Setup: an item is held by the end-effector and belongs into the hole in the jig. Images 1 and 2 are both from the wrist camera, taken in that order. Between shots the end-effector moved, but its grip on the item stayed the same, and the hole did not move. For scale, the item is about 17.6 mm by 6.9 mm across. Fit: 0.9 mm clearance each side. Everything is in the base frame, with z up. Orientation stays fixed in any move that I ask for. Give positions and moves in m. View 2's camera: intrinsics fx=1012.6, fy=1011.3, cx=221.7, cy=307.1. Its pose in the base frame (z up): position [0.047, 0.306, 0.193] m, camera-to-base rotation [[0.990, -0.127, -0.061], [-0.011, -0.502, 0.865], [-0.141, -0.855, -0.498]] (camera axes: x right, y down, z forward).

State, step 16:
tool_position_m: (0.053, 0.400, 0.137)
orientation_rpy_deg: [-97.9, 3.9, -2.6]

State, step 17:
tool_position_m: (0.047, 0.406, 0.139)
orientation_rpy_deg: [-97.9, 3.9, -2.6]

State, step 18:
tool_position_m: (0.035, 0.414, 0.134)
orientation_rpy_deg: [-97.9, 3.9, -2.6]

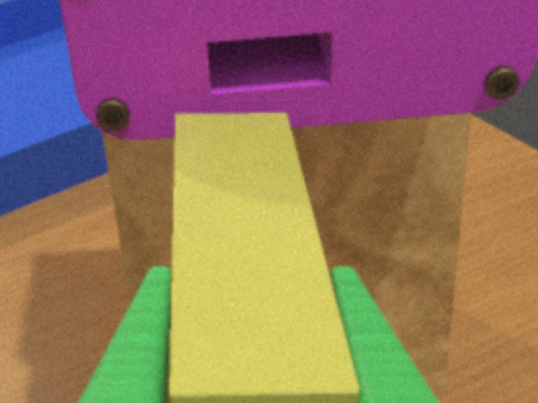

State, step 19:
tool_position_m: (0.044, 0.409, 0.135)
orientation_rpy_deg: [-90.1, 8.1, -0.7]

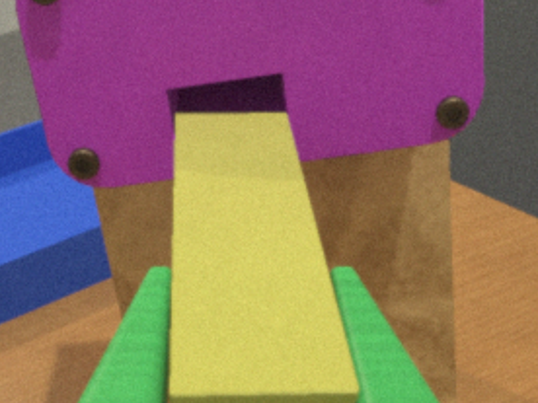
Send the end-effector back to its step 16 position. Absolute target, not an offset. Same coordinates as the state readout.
(0.053, 0.400, 0.137)
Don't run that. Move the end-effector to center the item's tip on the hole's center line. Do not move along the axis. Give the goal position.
(0.044, 0.409, 0.137)
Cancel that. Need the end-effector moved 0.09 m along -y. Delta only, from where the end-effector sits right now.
(0.000, -0.090, 0.000)
